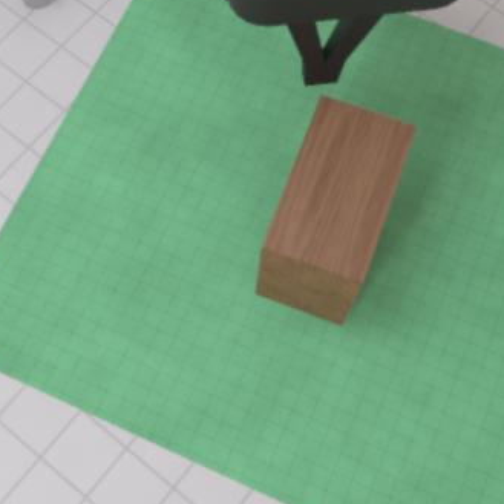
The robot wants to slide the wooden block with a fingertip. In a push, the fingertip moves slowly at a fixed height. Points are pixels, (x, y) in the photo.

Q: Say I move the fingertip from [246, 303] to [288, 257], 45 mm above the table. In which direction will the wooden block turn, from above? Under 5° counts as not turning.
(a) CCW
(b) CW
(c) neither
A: c
